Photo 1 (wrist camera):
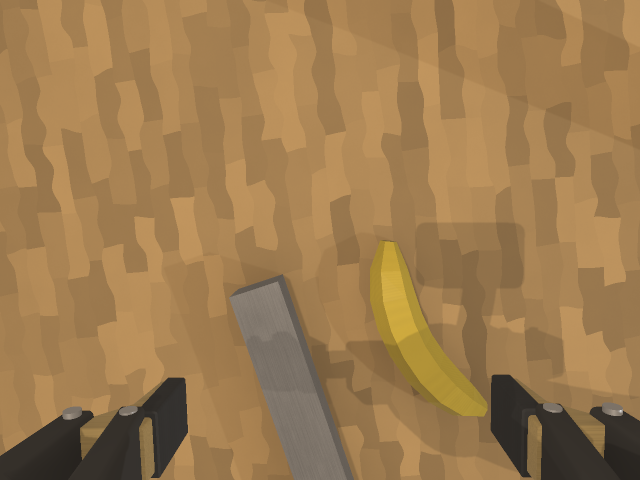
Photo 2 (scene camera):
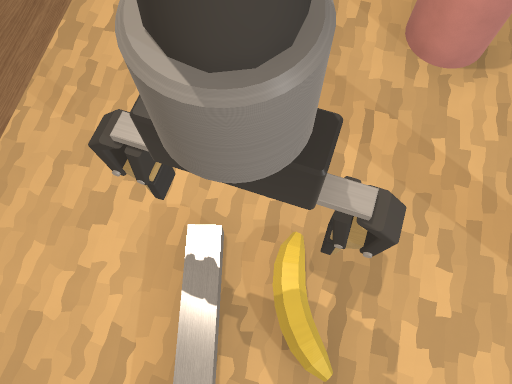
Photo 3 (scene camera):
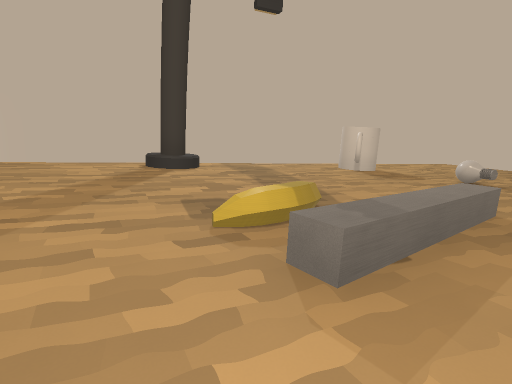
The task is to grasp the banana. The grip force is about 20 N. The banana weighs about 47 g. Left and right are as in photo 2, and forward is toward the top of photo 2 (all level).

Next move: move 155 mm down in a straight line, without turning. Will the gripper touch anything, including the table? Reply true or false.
true
